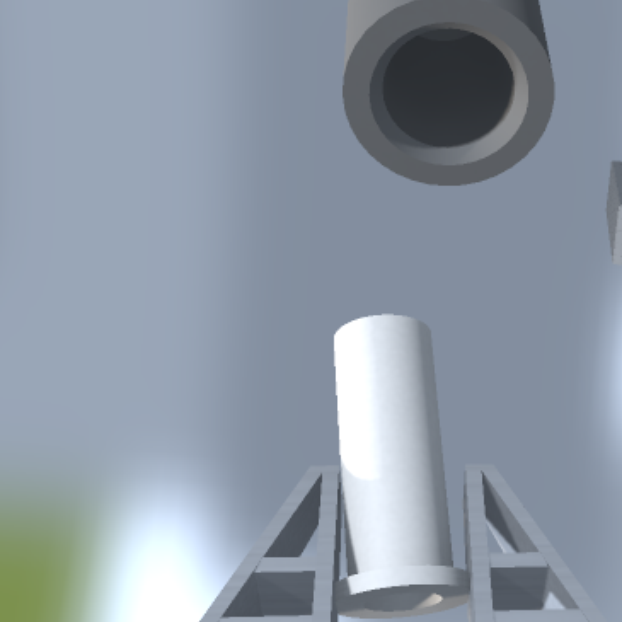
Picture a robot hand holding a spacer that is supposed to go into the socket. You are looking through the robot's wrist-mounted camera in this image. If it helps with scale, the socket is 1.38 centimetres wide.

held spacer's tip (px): (382, 337)
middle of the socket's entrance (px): (449, 97)
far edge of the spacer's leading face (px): (383, 358)
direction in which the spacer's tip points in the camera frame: [-0.11, -0.92, 0.37]
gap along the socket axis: 4.0 mm
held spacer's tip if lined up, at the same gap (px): (450, 119)
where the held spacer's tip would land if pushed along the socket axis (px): (383, 315)
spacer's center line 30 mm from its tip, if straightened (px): (380, 539)
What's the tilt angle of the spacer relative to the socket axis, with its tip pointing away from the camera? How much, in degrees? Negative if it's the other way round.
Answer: -20.2
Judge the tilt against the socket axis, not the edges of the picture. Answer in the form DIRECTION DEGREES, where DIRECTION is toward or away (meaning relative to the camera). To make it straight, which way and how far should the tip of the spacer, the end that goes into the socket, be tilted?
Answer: away 20.2
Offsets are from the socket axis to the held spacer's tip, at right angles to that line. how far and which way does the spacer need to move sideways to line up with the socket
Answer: 7.9 mm right
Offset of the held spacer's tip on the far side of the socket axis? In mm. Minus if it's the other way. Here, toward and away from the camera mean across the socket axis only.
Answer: +30.0
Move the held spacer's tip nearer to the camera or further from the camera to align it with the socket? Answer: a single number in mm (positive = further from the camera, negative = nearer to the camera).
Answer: -30.0
